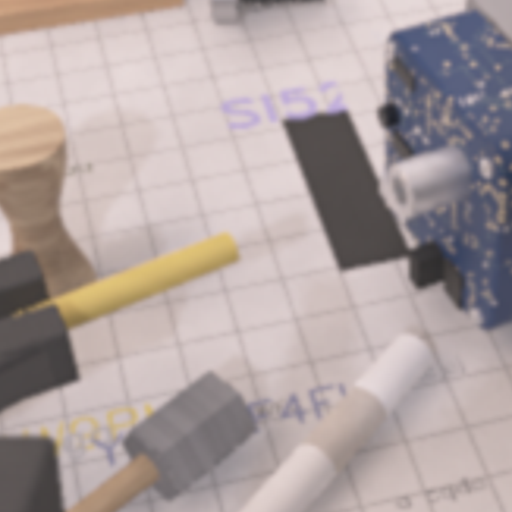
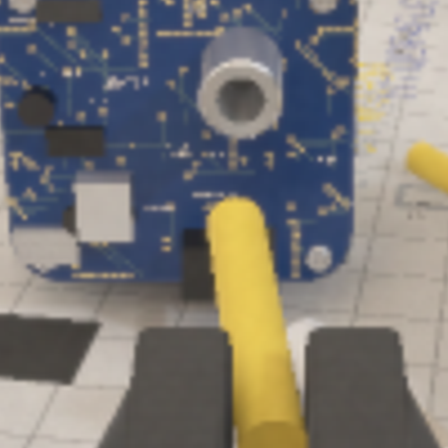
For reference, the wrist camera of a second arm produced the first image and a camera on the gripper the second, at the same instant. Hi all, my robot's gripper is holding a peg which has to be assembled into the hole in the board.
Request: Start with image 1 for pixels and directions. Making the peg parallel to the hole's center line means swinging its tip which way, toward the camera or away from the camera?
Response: toward

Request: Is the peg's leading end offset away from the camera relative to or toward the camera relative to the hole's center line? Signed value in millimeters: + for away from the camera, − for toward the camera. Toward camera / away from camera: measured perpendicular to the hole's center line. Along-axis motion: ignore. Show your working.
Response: Image 1: tip at (232, 246), hole at (399, 191)
Image 2: tip at (235, 223), hole at (240, 100)
Let g be the gap along the axis, d the offset away from image 1's camera, and s the offset downward in image 1
s ≈ 0.1 mm
In image 1 it looks 36.6 mm out along the axis: 0.94 g + 0.34 d = 36.6
In image 2 it looks 0.0 mm across the axis (right is positive): -0.68 d + 0.73 s = 0.0
Solving: g = 38.9 mm, d = 0.1 mm
Final answer: +0.1

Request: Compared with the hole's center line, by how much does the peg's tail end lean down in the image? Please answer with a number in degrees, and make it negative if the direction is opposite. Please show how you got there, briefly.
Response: Tip at (232, 246)
30 mm back along its center line: (98, 300)
If it were straight, that would be at (93, 291)
The difference has a component of 9.7 px down in the image
At about 4.99 px/mm, that's 9.7 / 4.99 = 1.9 mm
Its tail end leans asin(1.9 / 30) = 4° that way, so its tip points up in the image
Final answer: +4
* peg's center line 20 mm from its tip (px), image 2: (249, 304)
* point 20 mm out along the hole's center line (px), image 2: (238, 158)
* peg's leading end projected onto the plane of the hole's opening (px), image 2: (240, 101)
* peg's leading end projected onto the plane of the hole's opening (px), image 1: (399, 191)
